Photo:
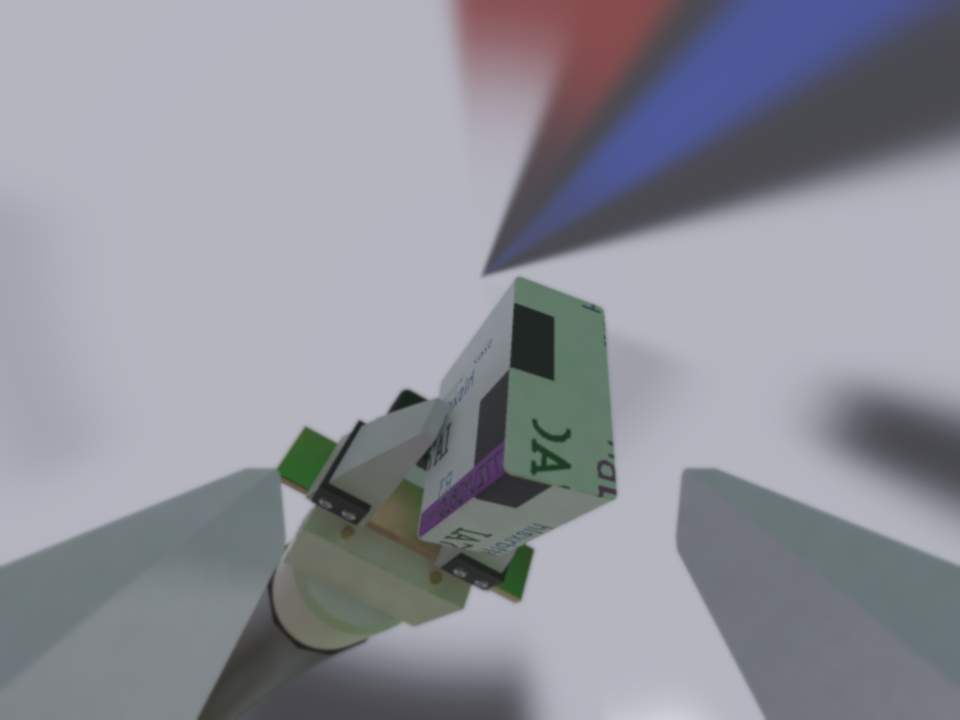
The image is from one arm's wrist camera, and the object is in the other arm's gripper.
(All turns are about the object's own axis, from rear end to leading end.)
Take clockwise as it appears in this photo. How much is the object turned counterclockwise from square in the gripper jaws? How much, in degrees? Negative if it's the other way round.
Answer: 15

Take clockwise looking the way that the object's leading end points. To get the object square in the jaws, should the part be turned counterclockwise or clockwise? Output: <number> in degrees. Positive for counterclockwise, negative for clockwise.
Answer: 15

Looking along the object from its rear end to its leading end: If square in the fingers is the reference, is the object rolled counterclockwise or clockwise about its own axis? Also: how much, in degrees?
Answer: 15° clockwise

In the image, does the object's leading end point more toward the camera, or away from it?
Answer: Toward

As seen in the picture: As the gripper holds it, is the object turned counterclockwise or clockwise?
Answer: Counterclockwise
